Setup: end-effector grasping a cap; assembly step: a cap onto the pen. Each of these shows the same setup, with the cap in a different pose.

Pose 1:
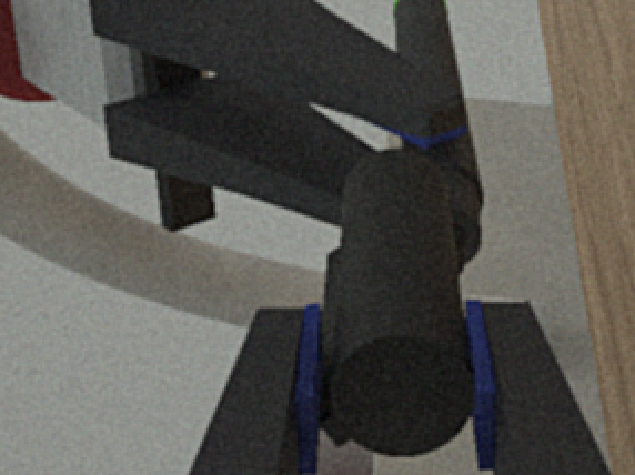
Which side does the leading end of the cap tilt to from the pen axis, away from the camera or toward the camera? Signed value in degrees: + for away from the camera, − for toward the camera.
0.0
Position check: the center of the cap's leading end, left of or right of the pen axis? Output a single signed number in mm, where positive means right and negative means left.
-6.8

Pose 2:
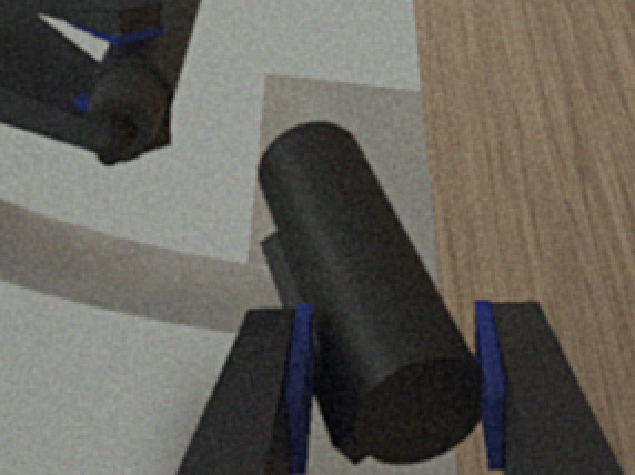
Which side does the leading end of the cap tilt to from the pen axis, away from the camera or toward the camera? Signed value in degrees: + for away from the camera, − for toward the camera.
-6.8
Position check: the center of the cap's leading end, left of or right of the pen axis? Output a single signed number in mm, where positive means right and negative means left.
25.6

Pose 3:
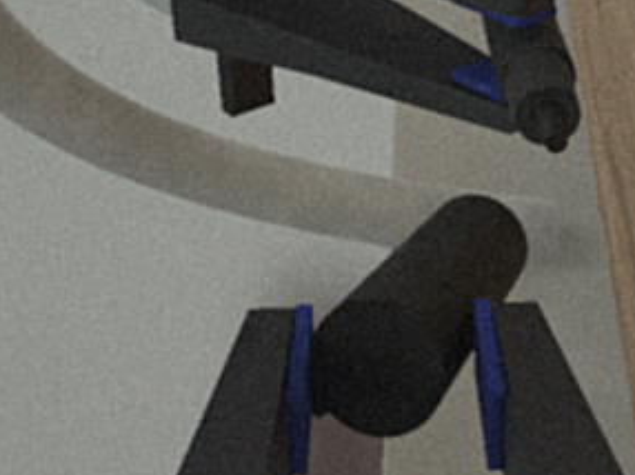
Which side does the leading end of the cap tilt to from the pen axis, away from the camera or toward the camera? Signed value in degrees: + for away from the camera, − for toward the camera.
20.6
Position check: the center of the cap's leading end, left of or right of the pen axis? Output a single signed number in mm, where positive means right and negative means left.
-13.4

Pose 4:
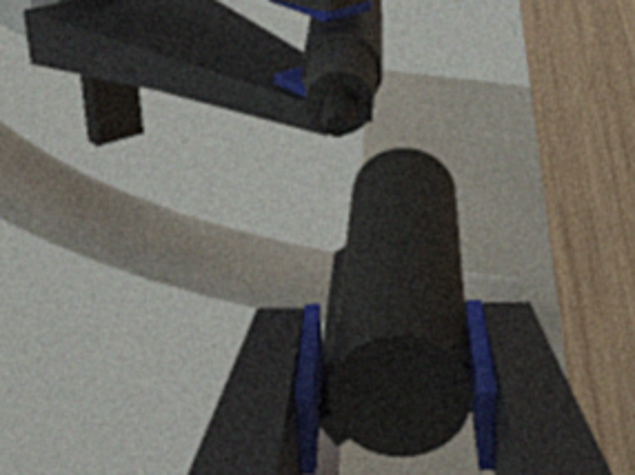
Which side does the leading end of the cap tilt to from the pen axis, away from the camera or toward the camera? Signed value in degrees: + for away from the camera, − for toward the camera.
-0.1
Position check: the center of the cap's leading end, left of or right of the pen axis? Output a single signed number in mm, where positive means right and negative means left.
8.9

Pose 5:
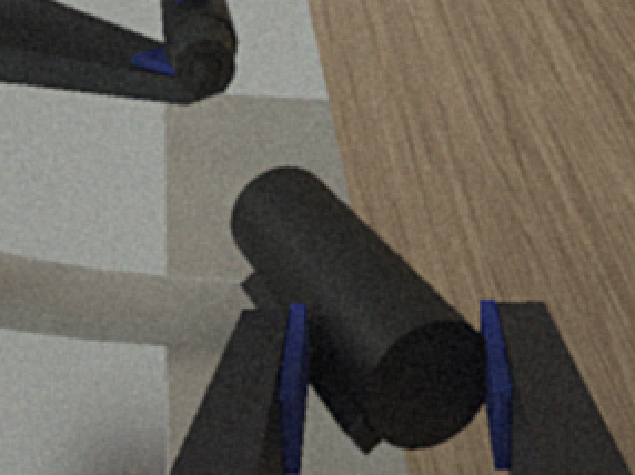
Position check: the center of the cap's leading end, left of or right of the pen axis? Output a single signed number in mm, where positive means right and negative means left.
5.5

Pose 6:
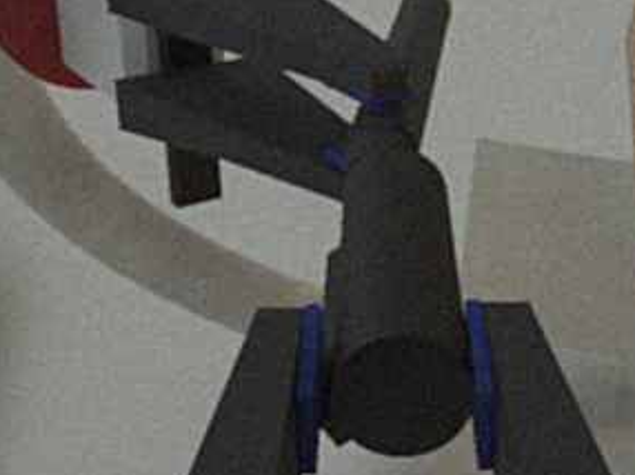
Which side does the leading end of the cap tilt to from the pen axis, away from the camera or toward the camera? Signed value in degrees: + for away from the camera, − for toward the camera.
-1.5
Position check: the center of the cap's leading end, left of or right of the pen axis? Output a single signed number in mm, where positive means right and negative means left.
3.7

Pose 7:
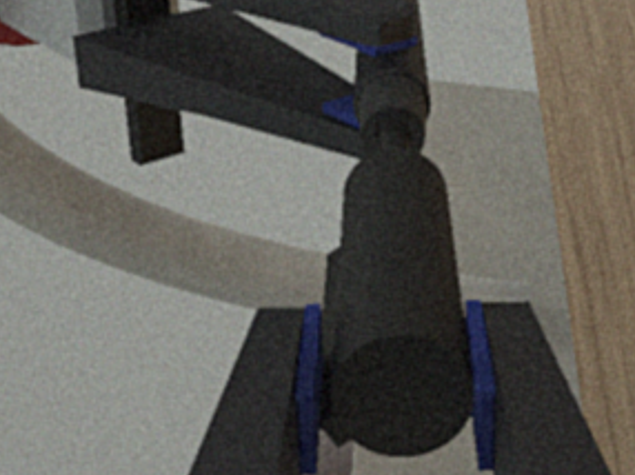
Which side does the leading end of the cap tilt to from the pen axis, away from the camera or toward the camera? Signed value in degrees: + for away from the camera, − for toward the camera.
0.0
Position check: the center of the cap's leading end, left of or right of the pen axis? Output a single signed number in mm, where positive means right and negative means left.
0.0

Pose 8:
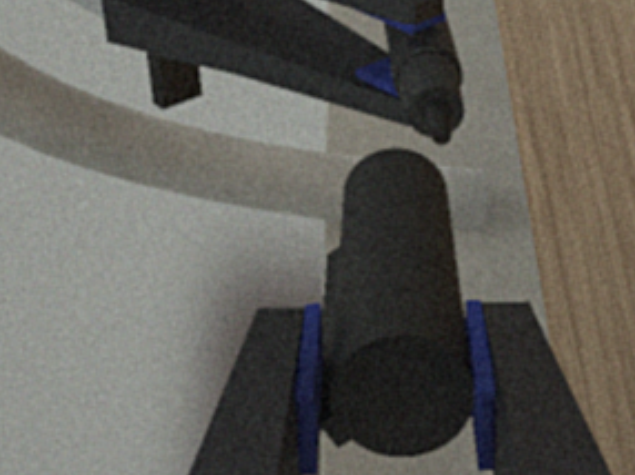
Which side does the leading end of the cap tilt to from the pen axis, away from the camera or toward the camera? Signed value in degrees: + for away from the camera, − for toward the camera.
6.8
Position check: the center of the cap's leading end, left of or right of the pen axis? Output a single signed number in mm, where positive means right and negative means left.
-8.1
